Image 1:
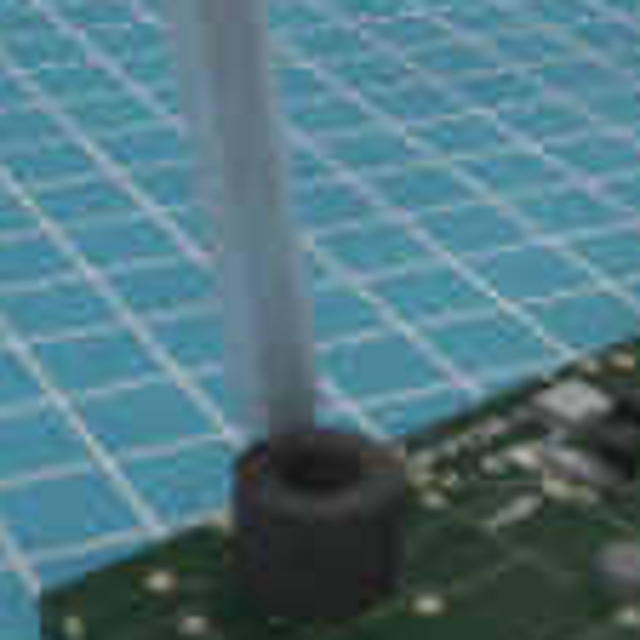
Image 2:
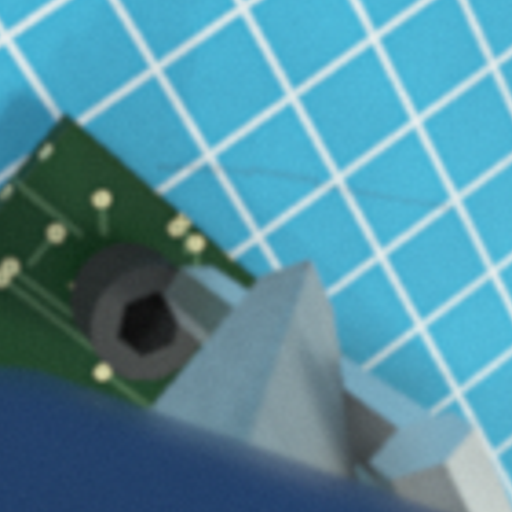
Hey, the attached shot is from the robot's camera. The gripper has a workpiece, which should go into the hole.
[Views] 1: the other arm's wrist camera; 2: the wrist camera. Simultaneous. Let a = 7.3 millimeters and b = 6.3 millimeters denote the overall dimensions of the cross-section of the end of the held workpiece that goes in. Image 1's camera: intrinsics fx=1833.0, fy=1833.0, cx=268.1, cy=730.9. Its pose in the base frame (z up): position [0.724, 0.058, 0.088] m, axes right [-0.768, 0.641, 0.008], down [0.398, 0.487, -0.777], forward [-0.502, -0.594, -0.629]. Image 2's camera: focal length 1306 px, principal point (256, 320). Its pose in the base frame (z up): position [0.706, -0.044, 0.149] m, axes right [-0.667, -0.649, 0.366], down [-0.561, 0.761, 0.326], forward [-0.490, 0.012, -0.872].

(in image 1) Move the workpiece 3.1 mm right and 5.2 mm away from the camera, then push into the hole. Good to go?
No. That move goes the wrong way. Swing the workpiece's rear end 8° right and 4° away from the camera, pivoting on its tip. Turn it 21° counterclockwise, as seen from its rear end. Move the workpiece 3.1 mm right and 5.2 mm towards the camera. Then push it straight in.
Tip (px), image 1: (281, 417)
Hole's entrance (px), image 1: (319, 469)
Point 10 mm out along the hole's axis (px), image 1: (322, 353)
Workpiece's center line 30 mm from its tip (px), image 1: (221, 49)
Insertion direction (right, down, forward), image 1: [-0.01, 0.78, 0.63]
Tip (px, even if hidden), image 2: (194, 294)
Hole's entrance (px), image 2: (149, 324)
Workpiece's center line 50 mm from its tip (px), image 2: (346, 413)
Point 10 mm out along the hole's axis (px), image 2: (176, 355)
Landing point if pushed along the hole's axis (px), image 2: (190, 290)
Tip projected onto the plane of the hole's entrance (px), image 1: (281, 435)

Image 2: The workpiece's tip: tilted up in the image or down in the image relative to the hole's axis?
Down
